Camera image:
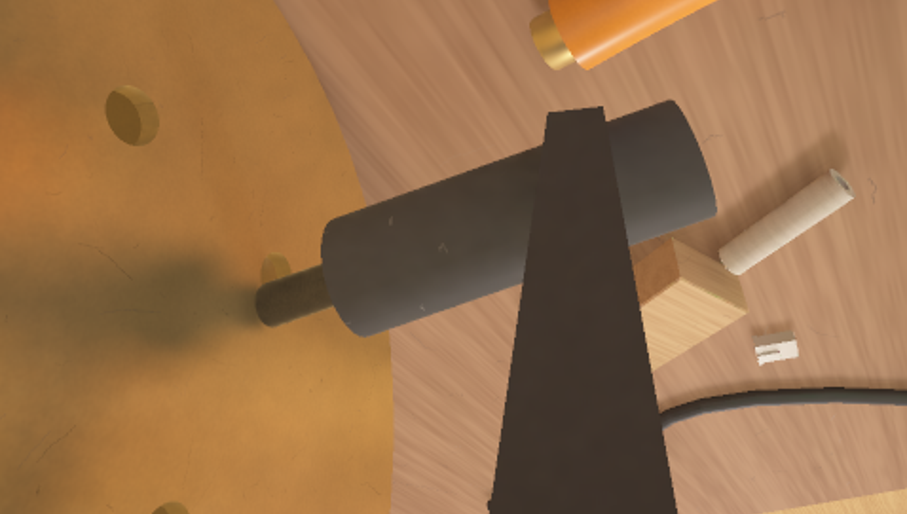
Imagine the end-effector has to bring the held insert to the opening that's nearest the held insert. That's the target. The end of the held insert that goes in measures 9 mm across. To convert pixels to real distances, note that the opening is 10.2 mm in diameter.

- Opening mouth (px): (276, 276)
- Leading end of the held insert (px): (268, 305)
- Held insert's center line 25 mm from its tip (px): (384, 265)
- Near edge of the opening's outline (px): (260, 278)
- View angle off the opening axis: 55.0°
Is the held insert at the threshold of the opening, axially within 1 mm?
Yes
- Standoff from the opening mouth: 0.9 mm
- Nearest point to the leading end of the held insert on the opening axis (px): (280, 275)
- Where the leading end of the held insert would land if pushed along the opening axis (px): (264, 306)
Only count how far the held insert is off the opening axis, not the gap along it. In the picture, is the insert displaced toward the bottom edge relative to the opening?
Yes
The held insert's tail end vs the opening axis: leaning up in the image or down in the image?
Up
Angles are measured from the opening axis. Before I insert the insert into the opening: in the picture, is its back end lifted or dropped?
Lifted
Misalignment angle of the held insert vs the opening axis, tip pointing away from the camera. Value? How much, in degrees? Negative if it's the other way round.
-5.1
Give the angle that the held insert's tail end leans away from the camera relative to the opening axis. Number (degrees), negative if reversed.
5.1
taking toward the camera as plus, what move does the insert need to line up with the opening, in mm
-4.8 mm
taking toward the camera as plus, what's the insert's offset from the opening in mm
+4.8 mm
